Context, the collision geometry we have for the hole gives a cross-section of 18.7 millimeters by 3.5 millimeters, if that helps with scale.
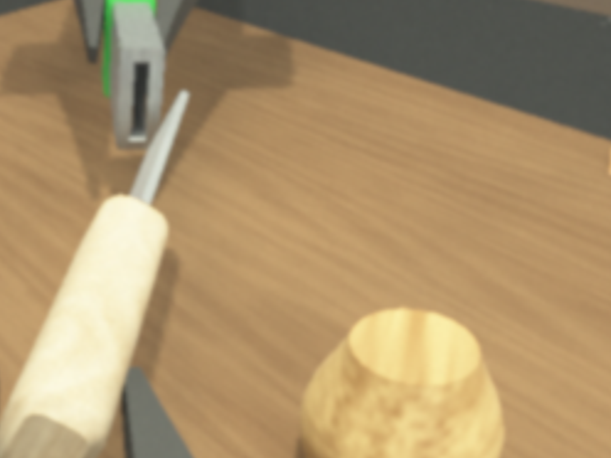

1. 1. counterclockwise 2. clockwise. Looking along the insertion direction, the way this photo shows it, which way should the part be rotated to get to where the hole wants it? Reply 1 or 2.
1

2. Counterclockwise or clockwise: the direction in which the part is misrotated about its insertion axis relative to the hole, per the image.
clockwise

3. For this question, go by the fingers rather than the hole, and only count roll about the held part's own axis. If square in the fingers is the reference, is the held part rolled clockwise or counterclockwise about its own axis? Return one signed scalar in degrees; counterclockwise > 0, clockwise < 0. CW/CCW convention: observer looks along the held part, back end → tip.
-24

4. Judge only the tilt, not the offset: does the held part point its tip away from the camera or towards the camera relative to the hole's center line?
away

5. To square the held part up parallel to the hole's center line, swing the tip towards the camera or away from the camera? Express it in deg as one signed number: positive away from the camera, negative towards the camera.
-4

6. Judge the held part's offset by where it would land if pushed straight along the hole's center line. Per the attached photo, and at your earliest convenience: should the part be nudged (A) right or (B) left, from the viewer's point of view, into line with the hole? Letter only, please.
B

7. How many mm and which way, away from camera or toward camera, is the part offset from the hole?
3.6 mm away from the camera.

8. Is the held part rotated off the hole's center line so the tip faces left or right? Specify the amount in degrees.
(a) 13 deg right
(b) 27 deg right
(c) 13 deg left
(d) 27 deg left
a

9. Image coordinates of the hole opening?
[139, 101]

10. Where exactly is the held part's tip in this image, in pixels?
[172, 110]

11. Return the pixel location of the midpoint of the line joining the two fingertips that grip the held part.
[59, 380]

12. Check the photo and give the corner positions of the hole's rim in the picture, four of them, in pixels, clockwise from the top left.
[134, 63], [149, 63], [144, 137], [130, 137]

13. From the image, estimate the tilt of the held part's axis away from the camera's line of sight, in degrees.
22 deg

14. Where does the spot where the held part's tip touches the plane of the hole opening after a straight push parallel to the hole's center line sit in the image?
[171, 107]
